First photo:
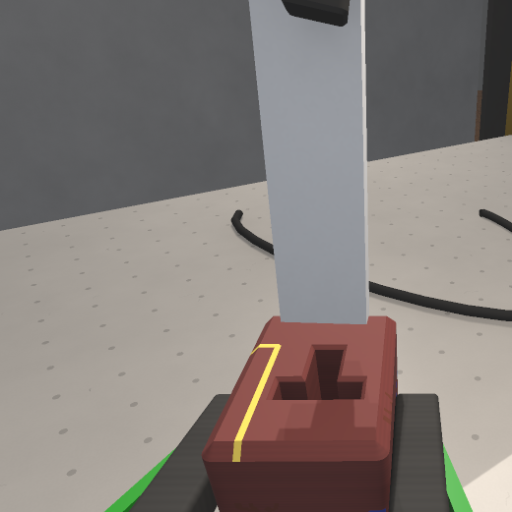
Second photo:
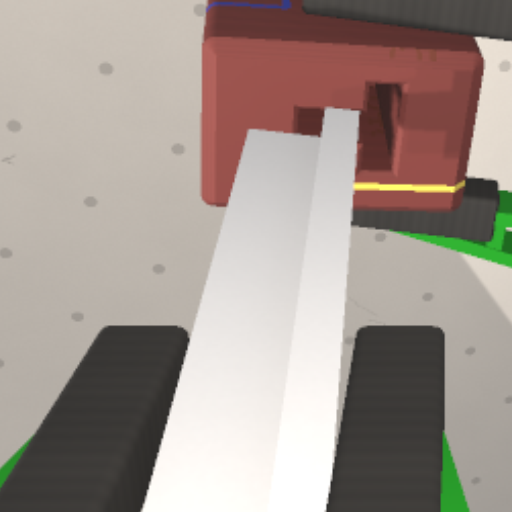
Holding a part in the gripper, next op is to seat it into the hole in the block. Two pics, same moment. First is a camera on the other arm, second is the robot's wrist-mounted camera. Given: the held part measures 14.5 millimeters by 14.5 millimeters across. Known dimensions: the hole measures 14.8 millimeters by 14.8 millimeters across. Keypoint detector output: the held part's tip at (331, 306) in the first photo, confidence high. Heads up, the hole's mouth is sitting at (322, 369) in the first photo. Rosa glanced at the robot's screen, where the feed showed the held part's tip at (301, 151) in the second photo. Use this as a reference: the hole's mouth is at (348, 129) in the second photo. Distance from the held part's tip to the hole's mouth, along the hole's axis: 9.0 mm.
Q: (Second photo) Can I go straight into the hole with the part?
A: No. Tilt the part's back end 6 deg right and 2 deg away from the camera, pivoting on its tip. Shift the part 6.9 mm right and 2.4 mm away from the camera. Then push it straight in.
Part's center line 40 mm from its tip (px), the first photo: (318, 58)
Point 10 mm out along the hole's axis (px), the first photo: (317, 322)
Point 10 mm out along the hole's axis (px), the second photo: (353, 165)
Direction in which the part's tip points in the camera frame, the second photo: [-0.06, -0.51, 0.86]
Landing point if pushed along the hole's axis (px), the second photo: (299, 119)
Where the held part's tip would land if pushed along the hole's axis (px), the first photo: (335, 347)
